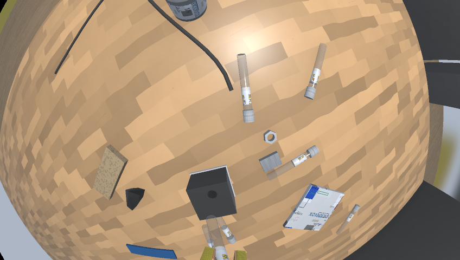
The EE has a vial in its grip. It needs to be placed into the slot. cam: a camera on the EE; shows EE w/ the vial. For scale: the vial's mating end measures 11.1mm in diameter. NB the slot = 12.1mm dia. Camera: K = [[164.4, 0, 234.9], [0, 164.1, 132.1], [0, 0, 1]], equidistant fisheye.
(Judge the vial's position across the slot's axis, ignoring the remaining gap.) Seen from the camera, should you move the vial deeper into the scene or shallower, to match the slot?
Shallower
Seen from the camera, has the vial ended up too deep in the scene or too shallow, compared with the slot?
Too deep
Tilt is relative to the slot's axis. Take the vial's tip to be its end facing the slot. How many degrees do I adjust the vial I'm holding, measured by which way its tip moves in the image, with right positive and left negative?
11°
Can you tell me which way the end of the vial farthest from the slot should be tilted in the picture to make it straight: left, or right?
Left
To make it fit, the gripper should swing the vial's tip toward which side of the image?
Right
